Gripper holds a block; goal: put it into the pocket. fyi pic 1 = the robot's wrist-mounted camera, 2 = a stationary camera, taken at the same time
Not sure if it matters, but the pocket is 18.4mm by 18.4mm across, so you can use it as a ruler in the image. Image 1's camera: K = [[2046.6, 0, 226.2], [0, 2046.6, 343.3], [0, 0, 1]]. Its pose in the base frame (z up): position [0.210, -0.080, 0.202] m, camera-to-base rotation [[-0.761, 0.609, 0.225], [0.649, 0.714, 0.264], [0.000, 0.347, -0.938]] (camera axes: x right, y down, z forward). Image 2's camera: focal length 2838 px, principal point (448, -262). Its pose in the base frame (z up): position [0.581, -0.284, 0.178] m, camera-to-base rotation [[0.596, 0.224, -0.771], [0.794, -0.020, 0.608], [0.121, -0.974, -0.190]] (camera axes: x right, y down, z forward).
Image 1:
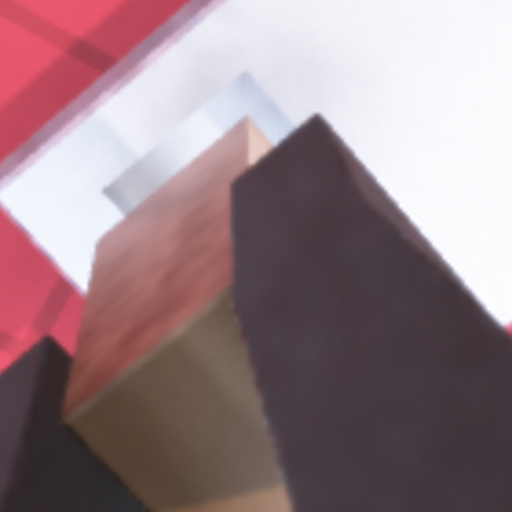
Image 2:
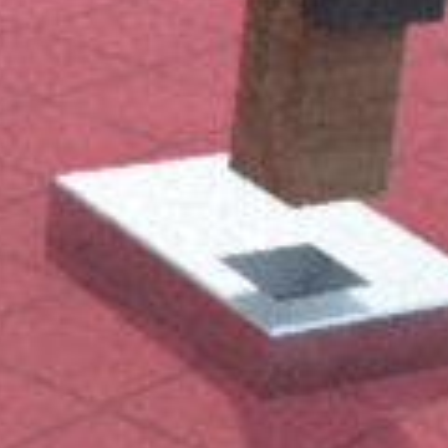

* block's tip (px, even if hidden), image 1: (235, 248)
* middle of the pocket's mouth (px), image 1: (235, 201)
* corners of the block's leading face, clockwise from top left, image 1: (103, 238), (246, 120), (366, 258), (225, 371)
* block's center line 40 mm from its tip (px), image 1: (238, 414)
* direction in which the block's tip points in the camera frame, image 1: [0.00, -0.34, 0.94]
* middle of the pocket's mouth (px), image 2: (294, 271)
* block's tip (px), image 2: (306, 183)
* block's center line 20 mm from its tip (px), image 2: (320, 60)
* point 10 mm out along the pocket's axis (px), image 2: (301, 210)
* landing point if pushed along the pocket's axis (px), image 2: (296, 271)
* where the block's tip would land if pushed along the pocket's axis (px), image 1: (234, 203)

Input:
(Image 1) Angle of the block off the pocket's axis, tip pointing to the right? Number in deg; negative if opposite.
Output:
0

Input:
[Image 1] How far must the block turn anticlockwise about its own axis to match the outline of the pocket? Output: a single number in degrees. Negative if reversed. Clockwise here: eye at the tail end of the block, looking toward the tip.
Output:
0

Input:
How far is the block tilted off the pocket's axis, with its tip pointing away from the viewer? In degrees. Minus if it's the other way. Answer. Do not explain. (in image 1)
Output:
0

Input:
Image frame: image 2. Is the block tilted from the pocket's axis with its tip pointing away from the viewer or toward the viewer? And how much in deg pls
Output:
0°
